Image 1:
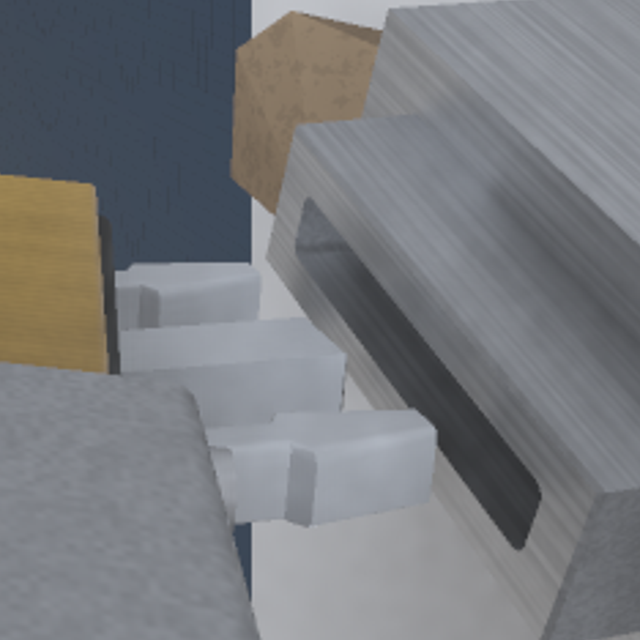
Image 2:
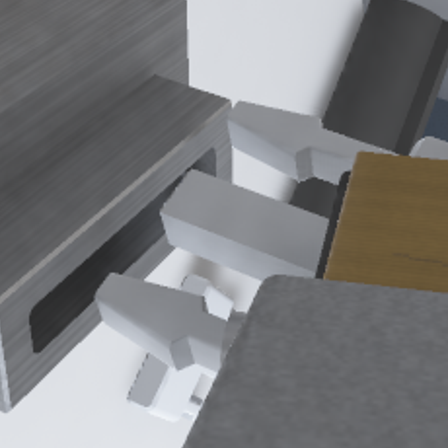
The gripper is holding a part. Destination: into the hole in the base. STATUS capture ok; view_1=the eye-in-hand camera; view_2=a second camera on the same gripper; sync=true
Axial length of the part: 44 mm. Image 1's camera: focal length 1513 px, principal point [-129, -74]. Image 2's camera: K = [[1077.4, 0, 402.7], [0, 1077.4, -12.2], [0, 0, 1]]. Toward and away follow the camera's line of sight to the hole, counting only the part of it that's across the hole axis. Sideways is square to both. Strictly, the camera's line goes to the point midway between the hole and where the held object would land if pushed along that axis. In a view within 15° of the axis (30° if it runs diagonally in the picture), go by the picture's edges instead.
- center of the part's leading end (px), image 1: [326, 369]
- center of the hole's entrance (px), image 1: [401, 355]
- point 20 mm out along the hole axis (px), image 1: [170, 385]
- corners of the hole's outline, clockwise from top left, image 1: [306, 192], [544, 490], [520, 558], [292, 251]
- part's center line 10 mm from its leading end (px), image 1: [214, 379]
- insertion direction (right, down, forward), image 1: [0.97, -0.05, 0.24]
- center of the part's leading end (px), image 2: [177, 204]
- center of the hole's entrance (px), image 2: [133, 240]
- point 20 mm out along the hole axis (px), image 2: [280, 299]
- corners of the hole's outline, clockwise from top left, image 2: [27, 311], [215, 143], [216, 185], [34, 358]
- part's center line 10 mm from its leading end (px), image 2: [250, 233]
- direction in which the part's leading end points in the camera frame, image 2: [-0.91, -0.26, 0.32]
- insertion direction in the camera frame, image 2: [-0.90, -0.24, 0.35]
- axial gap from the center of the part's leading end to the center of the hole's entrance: 3.8 mm
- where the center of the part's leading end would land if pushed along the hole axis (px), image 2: [150, 194]
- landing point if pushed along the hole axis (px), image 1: [367, 364]
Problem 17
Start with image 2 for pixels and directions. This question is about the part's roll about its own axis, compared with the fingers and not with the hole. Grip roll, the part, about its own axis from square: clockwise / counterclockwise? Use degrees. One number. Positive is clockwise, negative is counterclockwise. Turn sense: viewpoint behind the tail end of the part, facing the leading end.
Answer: -16
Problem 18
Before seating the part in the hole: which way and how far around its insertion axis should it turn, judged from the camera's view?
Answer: clockwise 16°
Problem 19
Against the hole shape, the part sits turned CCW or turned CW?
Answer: CCW
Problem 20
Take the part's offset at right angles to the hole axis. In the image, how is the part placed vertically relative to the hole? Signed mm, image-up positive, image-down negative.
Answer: +5.5 mm
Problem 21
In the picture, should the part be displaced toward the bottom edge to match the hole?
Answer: Yes
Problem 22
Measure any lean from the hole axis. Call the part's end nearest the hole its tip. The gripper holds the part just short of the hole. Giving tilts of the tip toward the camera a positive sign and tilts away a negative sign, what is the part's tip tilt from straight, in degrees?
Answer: +2°
